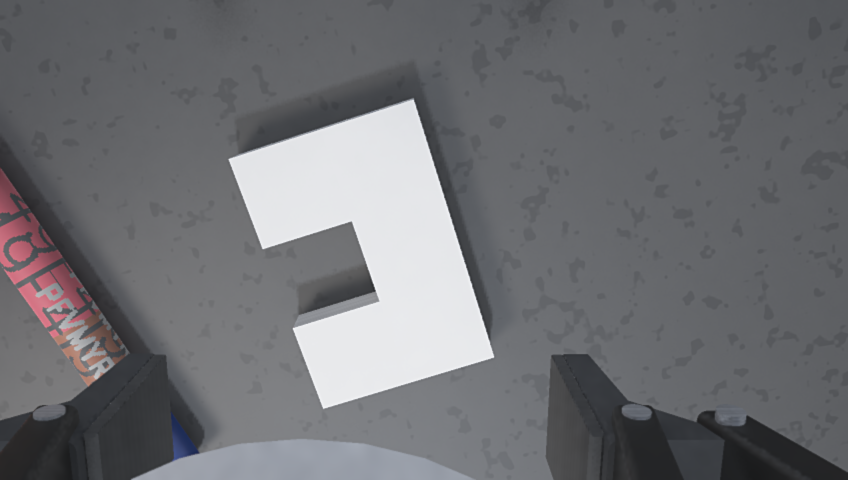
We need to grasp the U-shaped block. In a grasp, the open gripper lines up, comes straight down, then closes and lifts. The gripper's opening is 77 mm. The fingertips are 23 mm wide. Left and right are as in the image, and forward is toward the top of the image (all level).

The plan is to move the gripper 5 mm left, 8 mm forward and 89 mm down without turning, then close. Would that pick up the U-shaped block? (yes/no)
yes

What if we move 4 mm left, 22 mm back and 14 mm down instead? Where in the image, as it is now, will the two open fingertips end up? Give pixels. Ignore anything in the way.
(181, 466) and (515, 466)

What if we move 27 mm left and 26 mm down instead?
(92, 359) and (415, 359)

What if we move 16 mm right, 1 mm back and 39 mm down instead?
(282, 341) and (580, 341)
